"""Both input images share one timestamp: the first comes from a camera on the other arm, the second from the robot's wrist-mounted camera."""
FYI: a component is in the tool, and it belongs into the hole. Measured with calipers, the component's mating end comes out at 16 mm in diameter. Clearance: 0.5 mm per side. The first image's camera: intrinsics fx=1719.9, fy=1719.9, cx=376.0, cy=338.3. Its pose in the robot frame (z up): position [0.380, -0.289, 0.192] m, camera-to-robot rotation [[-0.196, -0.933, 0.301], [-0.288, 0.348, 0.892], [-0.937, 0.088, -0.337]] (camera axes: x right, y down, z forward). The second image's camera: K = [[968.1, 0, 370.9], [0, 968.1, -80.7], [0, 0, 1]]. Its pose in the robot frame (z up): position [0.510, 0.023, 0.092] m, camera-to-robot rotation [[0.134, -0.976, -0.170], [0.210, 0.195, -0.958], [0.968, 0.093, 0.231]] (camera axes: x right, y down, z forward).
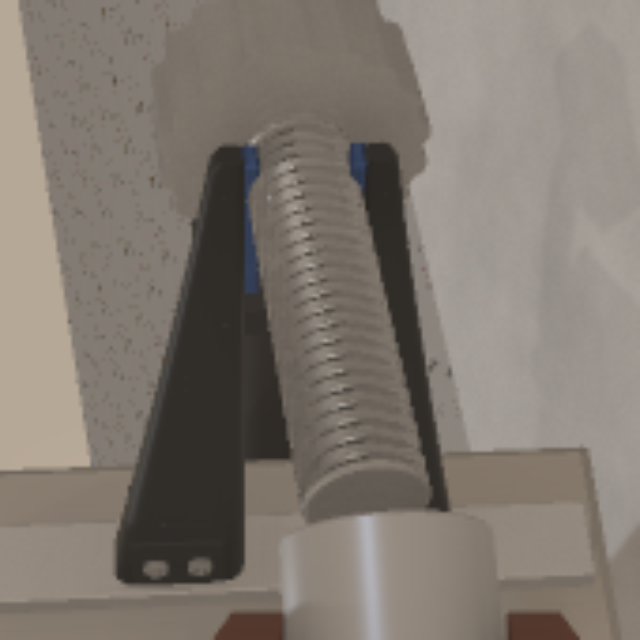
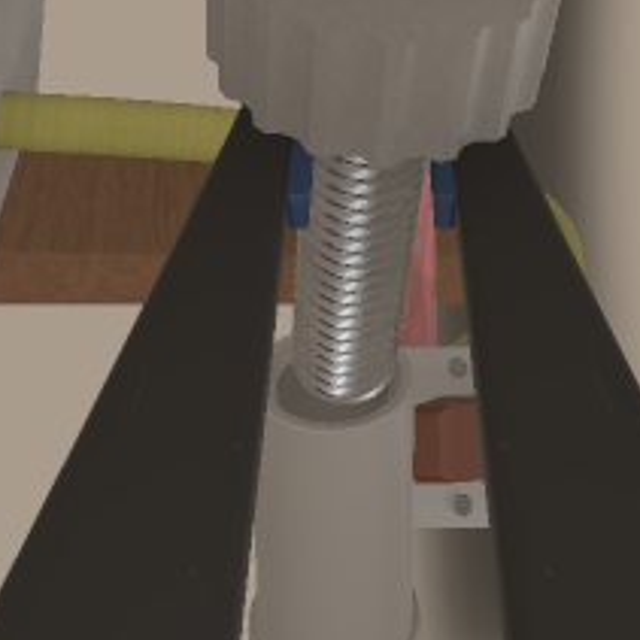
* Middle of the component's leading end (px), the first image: (367, 505)
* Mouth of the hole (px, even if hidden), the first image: (386, 537)
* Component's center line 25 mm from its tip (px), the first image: (335, 346)
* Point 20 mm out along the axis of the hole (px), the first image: (374, 372)
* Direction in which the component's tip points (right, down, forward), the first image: [0.17, 0.74, -0.65]
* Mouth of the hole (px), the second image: (332, 373)
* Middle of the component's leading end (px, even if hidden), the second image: (343, 356)
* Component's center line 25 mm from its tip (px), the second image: (355, 245)
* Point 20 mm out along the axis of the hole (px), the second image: (331, 252)
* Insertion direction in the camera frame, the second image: [0.00, 0.98, 0.20]
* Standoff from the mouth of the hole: 4 mm
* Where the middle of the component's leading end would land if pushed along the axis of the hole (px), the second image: (343, 382)
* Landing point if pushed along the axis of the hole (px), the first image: (369, 542)

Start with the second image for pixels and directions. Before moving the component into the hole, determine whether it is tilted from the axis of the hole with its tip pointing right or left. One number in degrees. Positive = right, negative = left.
-4

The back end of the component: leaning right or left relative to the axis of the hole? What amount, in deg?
4° right

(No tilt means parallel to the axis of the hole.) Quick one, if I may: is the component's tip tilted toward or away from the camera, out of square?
Away

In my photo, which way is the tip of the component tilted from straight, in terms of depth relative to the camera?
Away from the camera

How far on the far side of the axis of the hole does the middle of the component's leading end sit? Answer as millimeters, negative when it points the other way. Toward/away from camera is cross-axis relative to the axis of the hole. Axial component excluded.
-2
